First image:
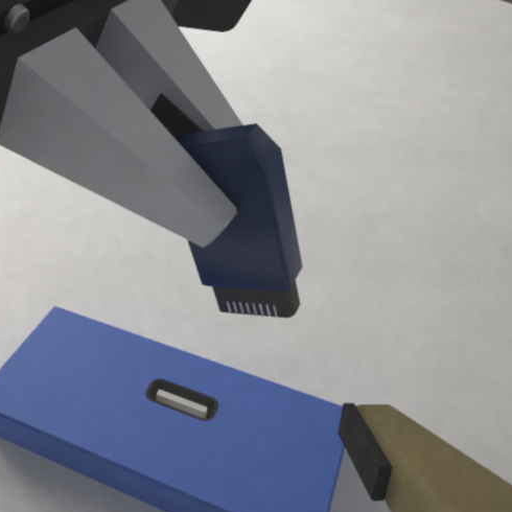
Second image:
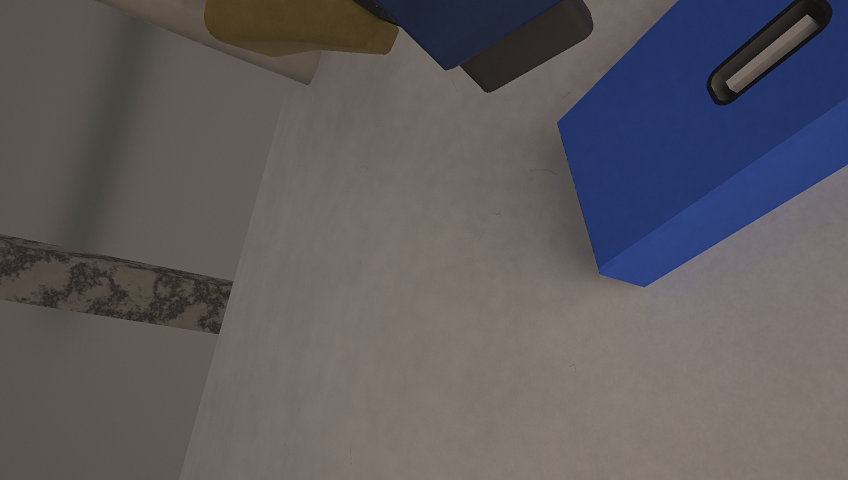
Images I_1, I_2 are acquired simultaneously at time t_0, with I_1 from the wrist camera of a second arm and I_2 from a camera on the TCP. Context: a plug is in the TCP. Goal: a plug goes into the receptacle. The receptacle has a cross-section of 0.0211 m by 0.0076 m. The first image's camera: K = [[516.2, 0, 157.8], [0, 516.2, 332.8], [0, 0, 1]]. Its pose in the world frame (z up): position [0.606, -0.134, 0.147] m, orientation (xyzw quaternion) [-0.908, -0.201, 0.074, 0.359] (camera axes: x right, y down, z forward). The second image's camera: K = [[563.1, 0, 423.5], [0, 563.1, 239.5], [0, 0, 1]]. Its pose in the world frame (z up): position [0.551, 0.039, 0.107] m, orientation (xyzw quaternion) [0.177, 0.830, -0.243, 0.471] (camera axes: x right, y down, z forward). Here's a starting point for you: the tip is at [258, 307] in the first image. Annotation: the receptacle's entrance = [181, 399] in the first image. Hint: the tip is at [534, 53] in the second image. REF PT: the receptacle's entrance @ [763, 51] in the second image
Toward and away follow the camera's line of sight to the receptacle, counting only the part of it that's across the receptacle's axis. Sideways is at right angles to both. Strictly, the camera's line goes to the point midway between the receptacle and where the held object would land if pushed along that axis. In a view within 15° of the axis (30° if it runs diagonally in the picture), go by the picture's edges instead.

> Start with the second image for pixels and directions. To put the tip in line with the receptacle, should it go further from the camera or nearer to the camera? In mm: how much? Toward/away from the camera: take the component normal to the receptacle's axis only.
0.5 mm nearer
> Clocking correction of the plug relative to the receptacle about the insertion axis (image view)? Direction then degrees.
CCW 4.6 deg
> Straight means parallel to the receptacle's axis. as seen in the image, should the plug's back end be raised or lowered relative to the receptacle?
it should be lowered.
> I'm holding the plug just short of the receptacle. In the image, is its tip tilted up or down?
Down
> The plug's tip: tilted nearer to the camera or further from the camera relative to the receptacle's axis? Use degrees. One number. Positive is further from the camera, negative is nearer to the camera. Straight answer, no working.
8.4
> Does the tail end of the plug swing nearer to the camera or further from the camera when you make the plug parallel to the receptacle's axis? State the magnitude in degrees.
8.4° further
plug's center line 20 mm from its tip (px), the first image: [241, 238]
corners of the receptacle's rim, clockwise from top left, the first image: [156, 379], [217, 401], [208, 420], [146, 396]
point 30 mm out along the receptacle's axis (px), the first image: [186, 333]
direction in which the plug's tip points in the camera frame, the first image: [0.31, 0.75, 0.58]
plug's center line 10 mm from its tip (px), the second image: [502, 12]
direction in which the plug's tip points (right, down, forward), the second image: [0.63, 0.40, 0.66]
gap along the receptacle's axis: 41.7 mm
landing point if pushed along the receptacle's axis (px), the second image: [699, 133]
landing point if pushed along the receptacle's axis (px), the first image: [238, 403]
